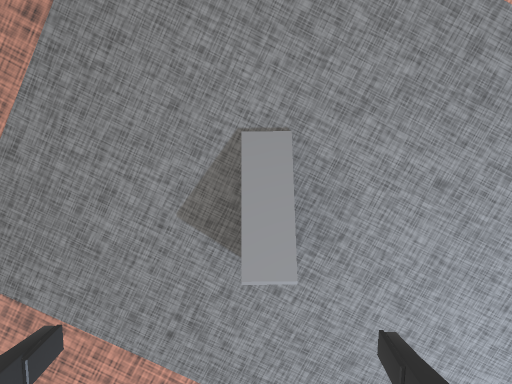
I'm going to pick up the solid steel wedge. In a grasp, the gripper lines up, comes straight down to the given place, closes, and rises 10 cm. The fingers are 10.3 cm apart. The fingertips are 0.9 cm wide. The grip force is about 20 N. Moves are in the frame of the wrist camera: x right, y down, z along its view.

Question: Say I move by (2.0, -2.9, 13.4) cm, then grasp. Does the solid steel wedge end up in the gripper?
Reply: Yes.
